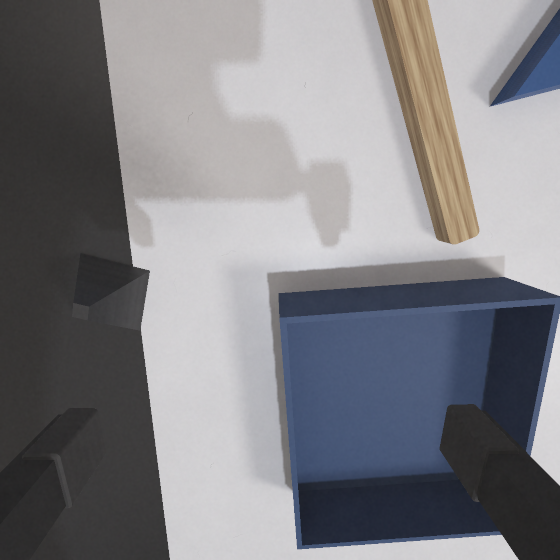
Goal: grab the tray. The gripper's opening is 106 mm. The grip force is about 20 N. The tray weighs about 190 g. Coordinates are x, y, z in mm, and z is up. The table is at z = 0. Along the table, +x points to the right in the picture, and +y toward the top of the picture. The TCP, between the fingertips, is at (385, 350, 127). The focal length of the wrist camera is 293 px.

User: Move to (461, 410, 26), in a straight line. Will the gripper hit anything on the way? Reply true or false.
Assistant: false
